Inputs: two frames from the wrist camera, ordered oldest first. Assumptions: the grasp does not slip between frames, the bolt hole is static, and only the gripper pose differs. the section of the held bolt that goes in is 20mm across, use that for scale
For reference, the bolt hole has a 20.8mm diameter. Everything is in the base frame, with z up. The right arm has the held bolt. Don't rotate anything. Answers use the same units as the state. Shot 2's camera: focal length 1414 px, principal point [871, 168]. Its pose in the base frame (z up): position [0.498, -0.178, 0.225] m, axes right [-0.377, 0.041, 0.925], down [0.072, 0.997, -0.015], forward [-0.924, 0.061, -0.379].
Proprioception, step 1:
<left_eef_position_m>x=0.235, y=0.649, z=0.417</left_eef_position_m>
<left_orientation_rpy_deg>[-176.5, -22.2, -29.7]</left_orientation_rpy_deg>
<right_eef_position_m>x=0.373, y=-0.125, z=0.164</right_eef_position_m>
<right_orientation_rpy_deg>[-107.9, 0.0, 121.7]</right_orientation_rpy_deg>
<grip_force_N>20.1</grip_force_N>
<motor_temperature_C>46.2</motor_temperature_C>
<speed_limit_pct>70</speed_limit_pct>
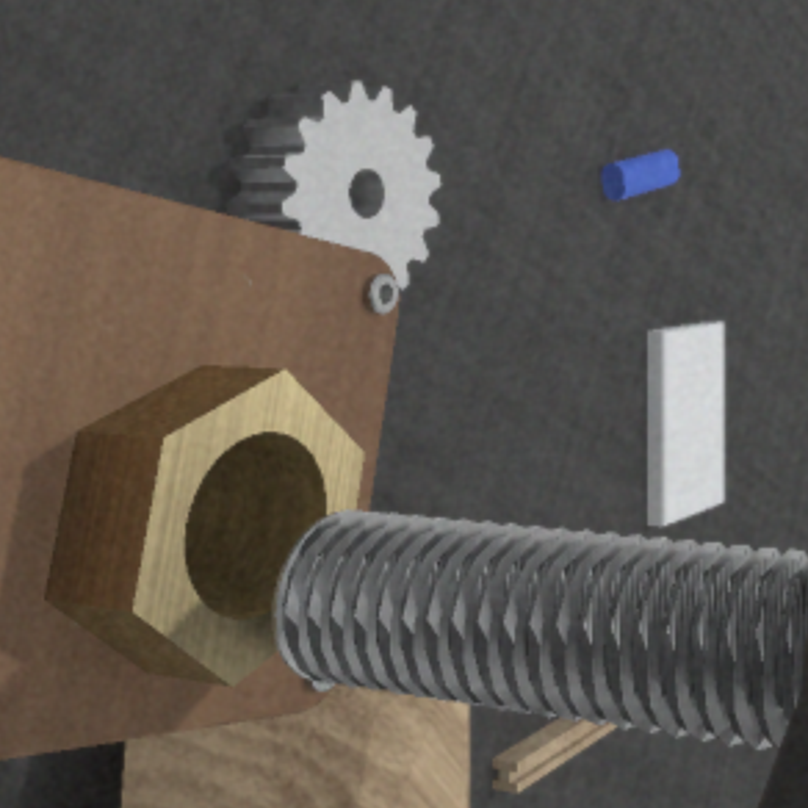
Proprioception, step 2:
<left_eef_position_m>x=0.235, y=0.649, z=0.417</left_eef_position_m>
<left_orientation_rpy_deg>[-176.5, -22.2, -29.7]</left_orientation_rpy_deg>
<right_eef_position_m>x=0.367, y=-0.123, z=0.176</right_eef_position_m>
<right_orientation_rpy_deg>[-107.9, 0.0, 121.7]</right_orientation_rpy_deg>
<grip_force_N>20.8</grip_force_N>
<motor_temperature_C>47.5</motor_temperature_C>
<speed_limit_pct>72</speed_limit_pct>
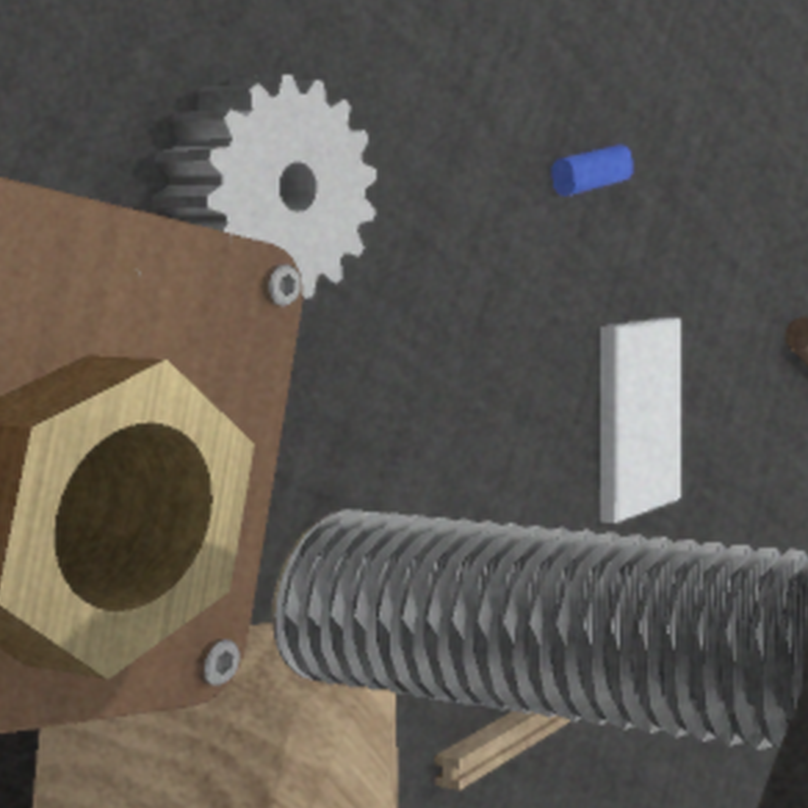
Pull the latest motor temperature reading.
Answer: 47.5 C
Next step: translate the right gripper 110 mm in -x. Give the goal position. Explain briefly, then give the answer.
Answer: Now at x=0.367, y=-0.123, z=0.176
Move by x=-0.110, y=0.000, z=0.000
x: 0.367 - 0.110 = 0.257
y: -0.123 + 0.000 = -0.123
z: 0.176 + 0.000 = 0.176
=> x=0.257, y=-0.123, z=0.176
